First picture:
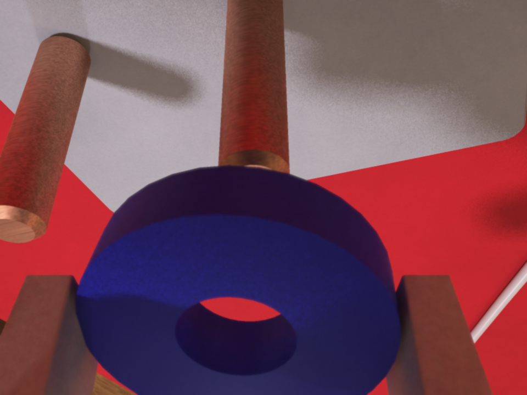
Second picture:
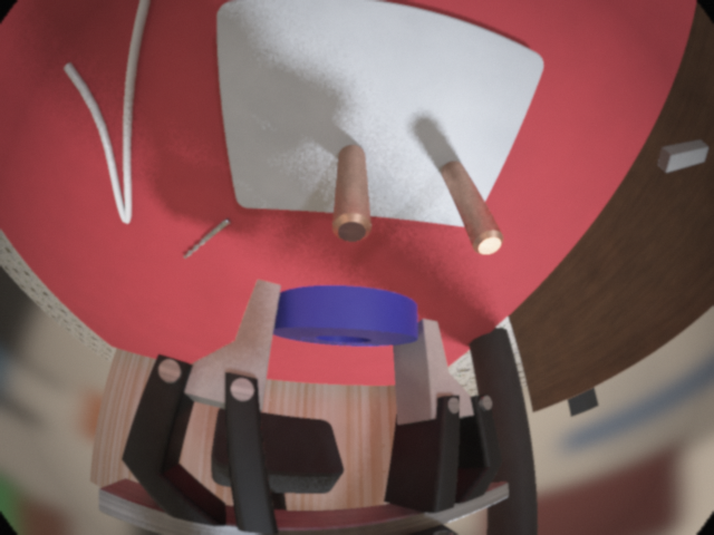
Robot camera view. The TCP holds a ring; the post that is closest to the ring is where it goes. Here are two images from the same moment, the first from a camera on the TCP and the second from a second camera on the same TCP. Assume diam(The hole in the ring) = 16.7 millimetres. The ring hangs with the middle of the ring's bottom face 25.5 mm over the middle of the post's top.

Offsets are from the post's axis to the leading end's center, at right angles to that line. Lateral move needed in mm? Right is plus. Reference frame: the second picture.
2.0 mm
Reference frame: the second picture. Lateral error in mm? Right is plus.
-2.0 mm
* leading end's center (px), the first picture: [243, 285]
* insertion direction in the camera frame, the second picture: [-0.01, -0.78, 0.63]
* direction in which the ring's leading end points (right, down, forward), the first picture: [0.08, -0.61, 0.78]
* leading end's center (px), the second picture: [345, 307]
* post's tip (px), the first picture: [253, 181]
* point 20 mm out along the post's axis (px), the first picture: [252, 275]
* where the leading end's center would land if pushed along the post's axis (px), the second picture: [346, 246]
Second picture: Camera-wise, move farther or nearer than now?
Nearer
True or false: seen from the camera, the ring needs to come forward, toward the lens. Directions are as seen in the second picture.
True
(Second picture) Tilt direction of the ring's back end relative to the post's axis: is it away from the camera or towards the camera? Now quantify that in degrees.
away, 17.3 deg
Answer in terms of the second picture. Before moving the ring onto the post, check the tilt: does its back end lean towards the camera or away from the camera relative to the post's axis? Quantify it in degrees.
away, 17.3 deg
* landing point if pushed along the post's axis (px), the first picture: [246, 155]
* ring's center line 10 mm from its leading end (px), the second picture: [343, 339]
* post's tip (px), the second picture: [351, 232]
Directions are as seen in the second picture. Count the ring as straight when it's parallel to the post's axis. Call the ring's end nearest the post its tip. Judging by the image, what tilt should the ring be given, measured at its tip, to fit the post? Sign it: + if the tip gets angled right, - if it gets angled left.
-2.3°
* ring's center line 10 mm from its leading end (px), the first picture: [235, 338]
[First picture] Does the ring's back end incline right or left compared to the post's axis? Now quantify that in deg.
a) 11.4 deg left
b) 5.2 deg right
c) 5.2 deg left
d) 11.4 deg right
c
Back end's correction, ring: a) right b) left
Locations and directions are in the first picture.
a
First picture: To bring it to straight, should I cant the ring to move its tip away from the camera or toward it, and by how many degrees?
Tip toward the camera, 16.6°
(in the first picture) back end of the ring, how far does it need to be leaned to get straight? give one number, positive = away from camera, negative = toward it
+16.6°
